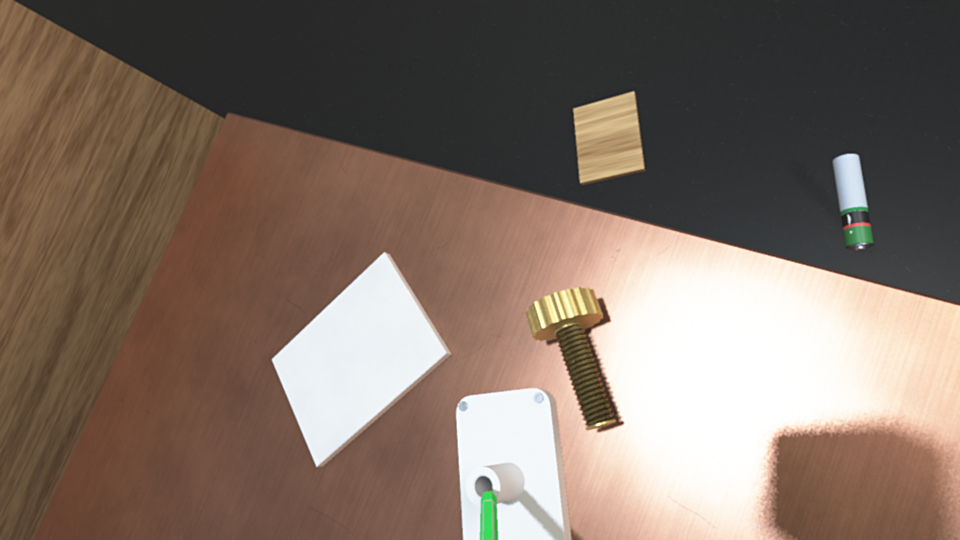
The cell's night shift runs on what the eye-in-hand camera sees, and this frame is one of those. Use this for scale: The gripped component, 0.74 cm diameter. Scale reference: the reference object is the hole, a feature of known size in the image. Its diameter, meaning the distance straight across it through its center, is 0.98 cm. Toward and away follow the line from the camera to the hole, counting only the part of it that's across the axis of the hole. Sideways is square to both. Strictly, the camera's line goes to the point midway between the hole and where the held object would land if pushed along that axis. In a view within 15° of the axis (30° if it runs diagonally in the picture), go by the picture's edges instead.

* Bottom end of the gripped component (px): (488, 488)
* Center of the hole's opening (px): (482, 487)
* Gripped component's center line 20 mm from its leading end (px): (488, 508)
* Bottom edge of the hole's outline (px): (484, 497)
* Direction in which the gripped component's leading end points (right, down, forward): [0.00, 0.00, 1.00]
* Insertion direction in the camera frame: [0.44, 0.25, 0.86]
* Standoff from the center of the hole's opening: 1.9 mm
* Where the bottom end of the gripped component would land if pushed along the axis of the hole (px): (490, 488)
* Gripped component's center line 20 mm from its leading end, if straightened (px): (468, 494)

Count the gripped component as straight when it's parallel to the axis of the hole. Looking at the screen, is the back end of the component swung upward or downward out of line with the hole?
downward

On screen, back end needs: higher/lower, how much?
Higher, 21.8°

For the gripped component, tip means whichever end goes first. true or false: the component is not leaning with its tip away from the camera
false

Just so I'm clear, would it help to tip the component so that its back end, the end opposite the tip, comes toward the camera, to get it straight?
No

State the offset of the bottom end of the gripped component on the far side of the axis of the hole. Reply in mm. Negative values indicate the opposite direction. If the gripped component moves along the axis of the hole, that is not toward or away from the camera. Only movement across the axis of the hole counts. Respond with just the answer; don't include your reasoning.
-3.9

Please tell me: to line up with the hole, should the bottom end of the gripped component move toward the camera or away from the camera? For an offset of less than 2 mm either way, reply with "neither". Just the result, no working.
Away
